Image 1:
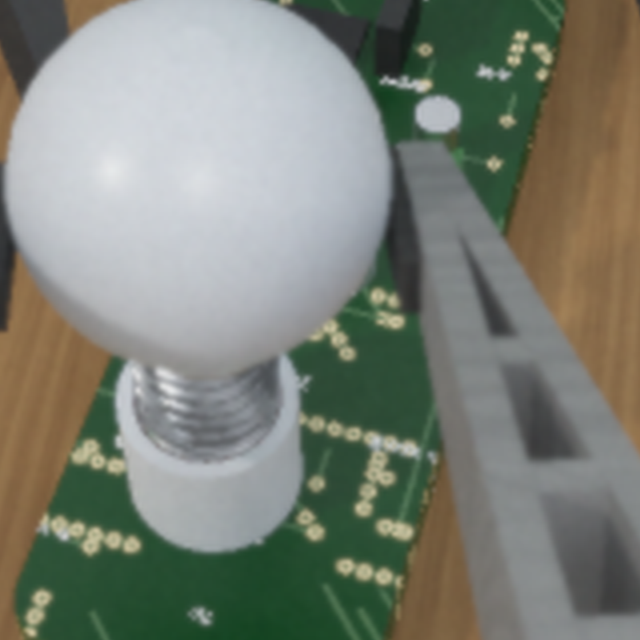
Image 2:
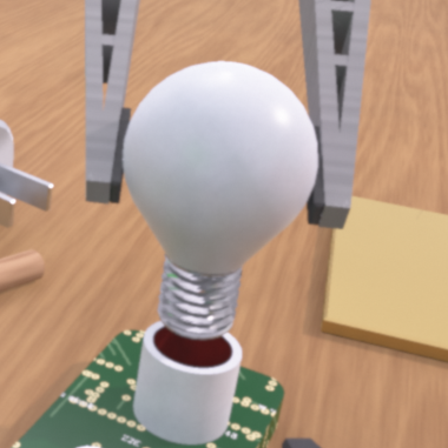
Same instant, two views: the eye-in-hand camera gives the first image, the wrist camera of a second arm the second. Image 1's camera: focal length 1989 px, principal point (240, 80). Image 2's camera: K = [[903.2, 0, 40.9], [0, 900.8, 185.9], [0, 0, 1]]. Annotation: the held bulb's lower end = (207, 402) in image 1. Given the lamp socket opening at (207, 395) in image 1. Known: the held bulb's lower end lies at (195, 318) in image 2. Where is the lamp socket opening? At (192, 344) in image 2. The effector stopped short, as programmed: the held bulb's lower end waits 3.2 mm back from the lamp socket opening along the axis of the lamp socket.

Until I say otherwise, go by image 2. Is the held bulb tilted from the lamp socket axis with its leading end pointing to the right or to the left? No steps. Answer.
right

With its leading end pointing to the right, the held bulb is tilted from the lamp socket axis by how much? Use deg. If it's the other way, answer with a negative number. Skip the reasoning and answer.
2

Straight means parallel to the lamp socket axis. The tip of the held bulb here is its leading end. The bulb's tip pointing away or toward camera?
away

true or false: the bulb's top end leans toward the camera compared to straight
true

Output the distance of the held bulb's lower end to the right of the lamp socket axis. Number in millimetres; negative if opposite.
-0.3

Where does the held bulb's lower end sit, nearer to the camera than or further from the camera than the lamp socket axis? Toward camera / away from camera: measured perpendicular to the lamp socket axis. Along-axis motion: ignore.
further

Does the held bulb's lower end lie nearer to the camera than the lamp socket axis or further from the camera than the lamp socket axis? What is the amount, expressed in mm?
further, 2.5 mm
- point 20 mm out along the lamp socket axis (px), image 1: (193, 258)
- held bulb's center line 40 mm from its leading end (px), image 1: (193, 58)
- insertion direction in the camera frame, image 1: [0.04, 0.64, 0.77]
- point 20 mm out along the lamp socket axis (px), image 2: (213, 229)
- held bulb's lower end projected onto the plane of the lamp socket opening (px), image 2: (192, 335)
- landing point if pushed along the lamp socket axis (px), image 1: (209, 422)
